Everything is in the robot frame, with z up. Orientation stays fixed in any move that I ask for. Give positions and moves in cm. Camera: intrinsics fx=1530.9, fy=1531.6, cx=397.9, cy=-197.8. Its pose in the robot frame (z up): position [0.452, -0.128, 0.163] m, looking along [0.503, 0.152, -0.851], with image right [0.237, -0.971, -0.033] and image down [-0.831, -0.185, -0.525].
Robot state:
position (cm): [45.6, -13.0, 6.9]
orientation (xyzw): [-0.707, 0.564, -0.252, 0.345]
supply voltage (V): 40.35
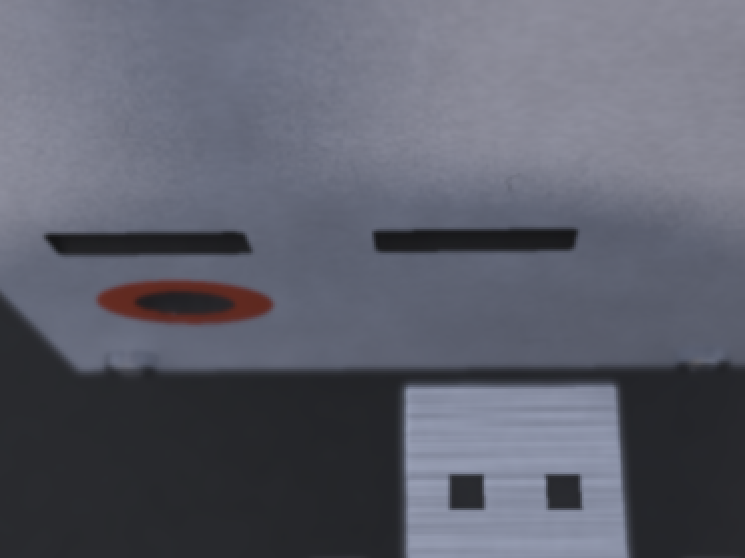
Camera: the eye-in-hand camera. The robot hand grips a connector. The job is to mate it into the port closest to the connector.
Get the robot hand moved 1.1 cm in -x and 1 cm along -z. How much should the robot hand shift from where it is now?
[-1.1, 0.0, -1.0]

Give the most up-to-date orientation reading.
[-0.707, 0.564, -0.252, 0.345]
